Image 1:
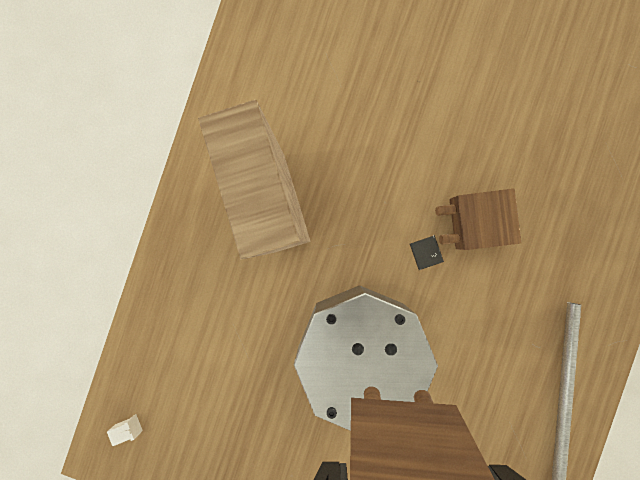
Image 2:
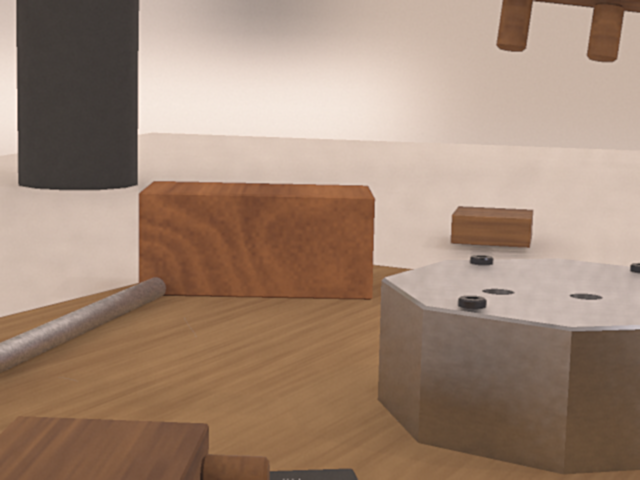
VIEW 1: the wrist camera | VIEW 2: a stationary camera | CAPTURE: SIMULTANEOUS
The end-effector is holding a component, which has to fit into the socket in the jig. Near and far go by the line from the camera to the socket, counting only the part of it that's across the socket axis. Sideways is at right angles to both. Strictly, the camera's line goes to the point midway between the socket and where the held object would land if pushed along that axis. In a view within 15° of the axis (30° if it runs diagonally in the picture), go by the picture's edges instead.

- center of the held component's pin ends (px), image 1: [396, 394]
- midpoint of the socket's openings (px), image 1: [374, 349]
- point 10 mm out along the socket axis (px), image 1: [377, 357]
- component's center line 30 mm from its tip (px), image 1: [415, 475]
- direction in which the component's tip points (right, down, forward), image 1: [0.12, -0.12, 0.99]
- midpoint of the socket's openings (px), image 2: [542, 294]
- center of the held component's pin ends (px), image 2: [555, 55]
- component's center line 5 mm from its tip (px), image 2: [559, 29]
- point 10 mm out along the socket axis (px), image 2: [544, 245]
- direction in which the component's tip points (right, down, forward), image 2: [-0.14, 0.99, 0.04]
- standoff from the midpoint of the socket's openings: 47.4 mm
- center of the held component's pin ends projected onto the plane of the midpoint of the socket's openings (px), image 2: [543, 296]
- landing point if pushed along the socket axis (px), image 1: [374, 344]

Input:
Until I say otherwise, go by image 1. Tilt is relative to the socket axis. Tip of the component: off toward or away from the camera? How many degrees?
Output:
Toward, 4.5°

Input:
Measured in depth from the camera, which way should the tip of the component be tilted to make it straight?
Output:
Away from the camera

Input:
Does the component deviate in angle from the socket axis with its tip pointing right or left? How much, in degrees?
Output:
right, 7.8°

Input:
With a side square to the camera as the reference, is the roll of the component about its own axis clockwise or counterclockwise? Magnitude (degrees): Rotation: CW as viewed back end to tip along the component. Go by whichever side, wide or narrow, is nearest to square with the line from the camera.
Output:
clockwise, 12.9°

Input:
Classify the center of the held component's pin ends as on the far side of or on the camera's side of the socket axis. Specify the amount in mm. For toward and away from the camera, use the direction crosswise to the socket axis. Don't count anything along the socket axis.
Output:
camera's side, 2.3 mm

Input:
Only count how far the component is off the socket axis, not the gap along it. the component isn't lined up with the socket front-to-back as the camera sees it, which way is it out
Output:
forward, toward the camera

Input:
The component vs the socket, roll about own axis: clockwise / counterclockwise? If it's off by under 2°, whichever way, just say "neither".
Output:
neither

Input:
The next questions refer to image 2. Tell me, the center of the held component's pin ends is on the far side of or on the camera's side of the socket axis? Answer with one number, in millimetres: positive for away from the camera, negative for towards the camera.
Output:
-2.4

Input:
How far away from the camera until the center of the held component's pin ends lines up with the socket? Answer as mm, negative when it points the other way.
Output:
+2.4
